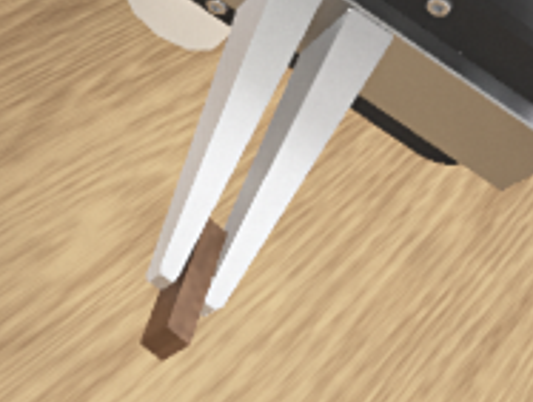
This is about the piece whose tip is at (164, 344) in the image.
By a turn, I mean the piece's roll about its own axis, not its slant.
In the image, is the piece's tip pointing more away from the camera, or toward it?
toward
